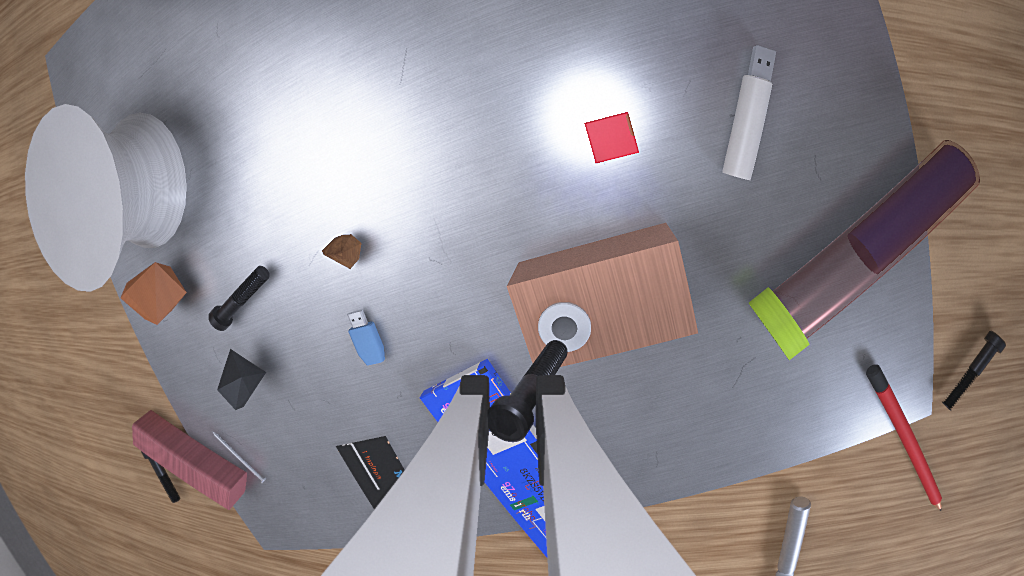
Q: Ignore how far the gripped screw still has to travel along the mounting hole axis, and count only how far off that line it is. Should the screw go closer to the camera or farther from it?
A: Closer
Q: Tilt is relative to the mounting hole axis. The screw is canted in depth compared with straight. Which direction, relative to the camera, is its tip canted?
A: Toward the camera
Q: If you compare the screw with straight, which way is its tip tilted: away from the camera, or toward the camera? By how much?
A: Toward the camera, 5 degrees
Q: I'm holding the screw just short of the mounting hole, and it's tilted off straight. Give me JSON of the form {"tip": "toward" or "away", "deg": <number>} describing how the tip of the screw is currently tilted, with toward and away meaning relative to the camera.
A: {"tip": "toward", "deg": 5}
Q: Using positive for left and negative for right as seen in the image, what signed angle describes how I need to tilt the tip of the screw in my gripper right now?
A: 13°
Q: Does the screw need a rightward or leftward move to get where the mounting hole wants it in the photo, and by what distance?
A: Rightward, 1.4 mm
